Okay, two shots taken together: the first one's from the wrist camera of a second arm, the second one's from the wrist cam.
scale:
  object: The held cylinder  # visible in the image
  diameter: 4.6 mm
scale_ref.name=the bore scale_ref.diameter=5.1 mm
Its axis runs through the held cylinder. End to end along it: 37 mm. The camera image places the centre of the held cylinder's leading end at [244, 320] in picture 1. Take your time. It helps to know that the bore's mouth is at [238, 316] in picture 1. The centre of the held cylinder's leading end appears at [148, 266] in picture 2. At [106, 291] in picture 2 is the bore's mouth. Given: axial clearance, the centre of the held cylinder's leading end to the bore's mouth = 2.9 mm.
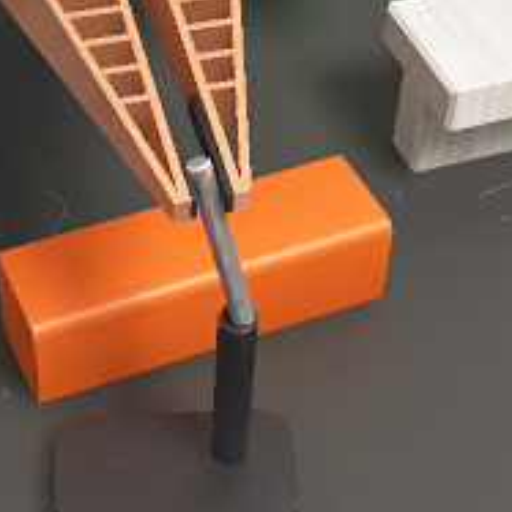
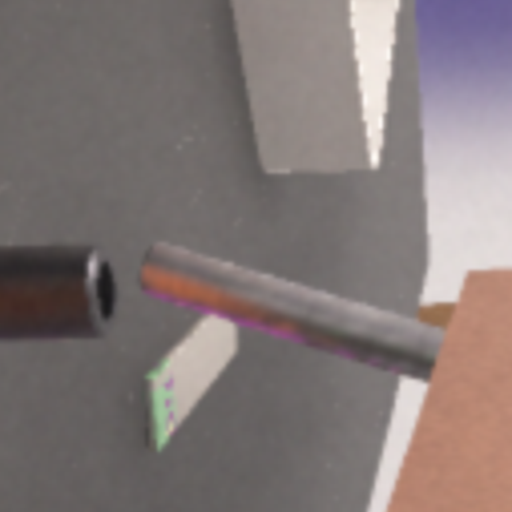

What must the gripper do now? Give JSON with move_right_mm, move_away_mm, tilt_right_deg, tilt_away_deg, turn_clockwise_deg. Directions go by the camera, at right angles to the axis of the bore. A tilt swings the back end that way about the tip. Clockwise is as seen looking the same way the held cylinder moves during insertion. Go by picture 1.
{"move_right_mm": -1.3, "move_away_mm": 3.4, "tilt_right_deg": 16, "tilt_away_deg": -11, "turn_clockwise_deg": 0}
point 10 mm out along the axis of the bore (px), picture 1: [240, 282]
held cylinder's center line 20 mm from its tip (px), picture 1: [220, 238]
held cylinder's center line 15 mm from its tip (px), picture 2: [309, 317]
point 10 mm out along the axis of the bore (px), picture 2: [221, 288]
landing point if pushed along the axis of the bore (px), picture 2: [115, 267]
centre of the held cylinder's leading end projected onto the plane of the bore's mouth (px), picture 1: [243, 330]
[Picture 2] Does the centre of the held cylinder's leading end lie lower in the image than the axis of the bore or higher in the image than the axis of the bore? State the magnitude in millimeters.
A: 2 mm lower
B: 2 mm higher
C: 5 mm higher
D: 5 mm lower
B
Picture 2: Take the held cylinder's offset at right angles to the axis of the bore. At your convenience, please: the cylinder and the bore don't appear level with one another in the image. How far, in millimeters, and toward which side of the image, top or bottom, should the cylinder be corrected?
Toward the bottom, 2 mm
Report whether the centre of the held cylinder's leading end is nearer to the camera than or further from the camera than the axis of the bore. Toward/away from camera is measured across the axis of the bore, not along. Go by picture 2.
further
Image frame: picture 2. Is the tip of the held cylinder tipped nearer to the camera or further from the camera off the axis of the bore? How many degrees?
further, 7°
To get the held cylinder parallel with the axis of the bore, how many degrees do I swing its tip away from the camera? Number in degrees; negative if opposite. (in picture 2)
-7
